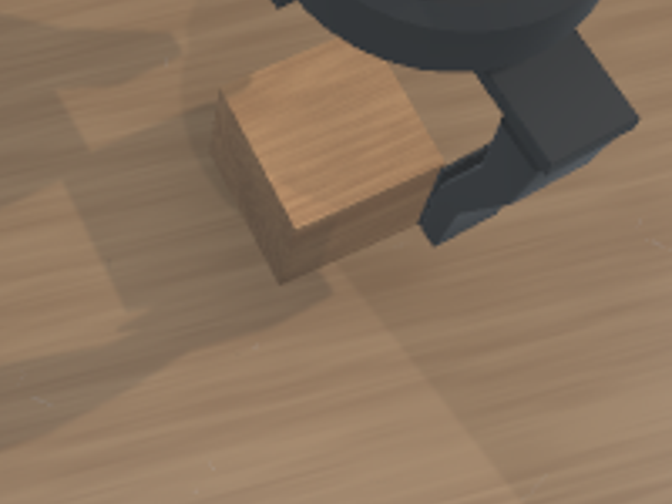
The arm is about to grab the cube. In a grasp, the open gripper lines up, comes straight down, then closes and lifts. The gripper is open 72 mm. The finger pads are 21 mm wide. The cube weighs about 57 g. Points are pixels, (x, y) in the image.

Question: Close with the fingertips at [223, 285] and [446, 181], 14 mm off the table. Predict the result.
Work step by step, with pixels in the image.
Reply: Way in: clear.
The fingers overlap it by 32 mm from their tips.
Width at the pads: 46 mm
Once gripped, the pads press on it head-on.
Weight: about 57 g
Center of mass: [322, 157], 19 mm horizontally from the middle of where it's gripped
The pads can hold that.
Answer: It's held firmly, and lifts cleanly.
